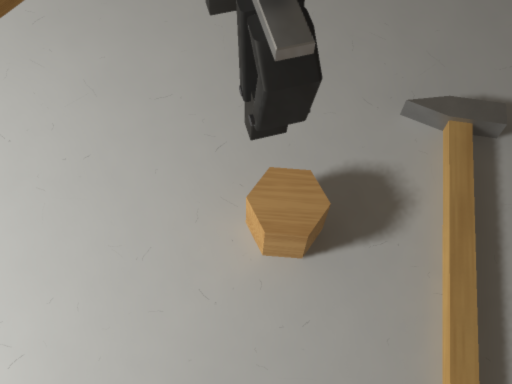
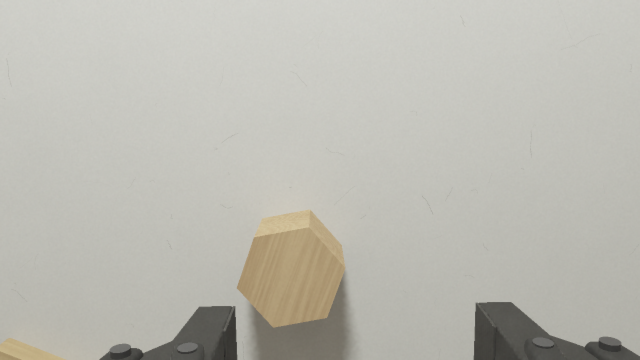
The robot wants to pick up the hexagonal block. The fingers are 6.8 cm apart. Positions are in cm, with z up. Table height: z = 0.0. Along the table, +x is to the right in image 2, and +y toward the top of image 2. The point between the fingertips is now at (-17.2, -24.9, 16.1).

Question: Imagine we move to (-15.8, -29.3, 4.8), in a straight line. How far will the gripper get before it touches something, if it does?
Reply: All the way

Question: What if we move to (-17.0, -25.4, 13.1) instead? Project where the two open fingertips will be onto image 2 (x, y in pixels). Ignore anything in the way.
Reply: (256, 310) and (454, 308)

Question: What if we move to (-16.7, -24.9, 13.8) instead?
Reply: (263, 304) and (470, 301)

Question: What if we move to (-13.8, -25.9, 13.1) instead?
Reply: (347, 324) and (544, 322)

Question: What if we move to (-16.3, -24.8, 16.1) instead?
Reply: (266, 332) and (504, 329)
